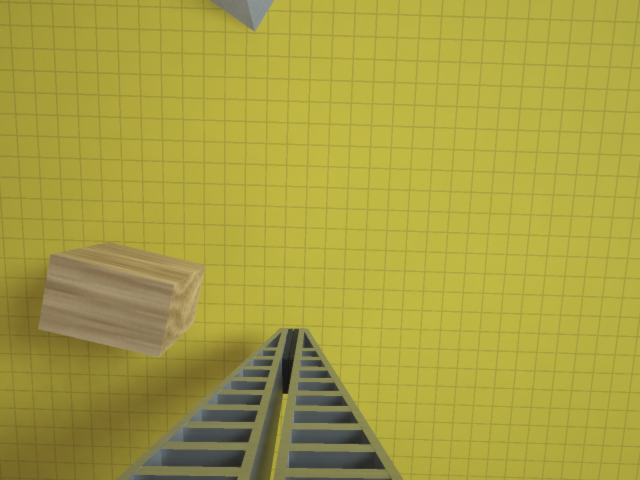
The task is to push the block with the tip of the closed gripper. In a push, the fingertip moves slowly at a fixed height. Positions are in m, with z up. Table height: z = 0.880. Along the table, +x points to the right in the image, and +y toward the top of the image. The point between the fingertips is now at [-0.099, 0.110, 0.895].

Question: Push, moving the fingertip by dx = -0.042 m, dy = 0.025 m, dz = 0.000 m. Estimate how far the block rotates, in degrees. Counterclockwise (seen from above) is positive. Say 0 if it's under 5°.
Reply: 15
